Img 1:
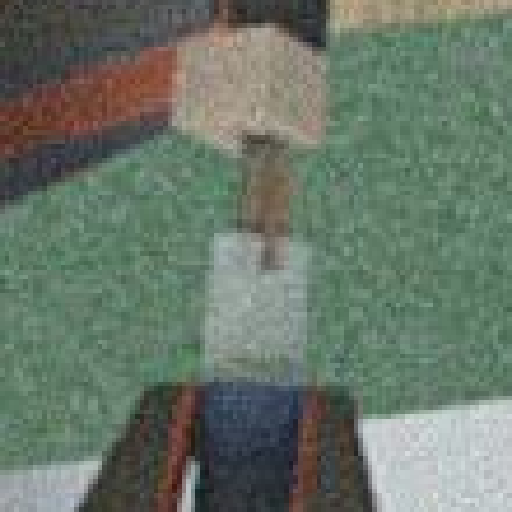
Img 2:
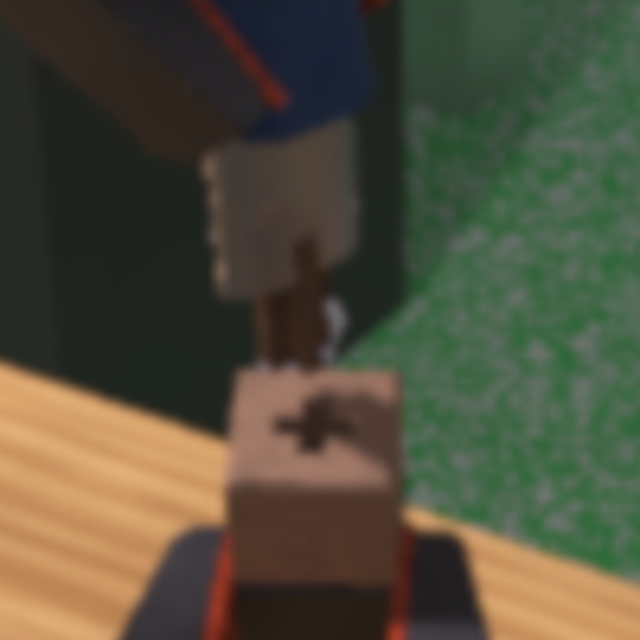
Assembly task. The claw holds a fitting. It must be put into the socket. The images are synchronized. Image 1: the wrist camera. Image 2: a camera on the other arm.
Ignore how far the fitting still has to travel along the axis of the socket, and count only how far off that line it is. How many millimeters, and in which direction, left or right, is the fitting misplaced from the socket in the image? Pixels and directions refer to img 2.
1 mm, left
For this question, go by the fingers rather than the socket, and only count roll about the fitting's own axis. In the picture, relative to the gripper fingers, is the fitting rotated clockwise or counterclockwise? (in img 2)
It's rotated clockwise.
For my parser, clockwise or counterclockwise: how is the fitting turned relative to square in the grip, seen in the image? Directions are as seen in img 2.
clockwise
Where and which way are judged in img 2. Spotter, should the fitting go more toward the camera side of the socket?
Yes
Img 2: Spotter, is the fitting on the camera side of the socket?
No
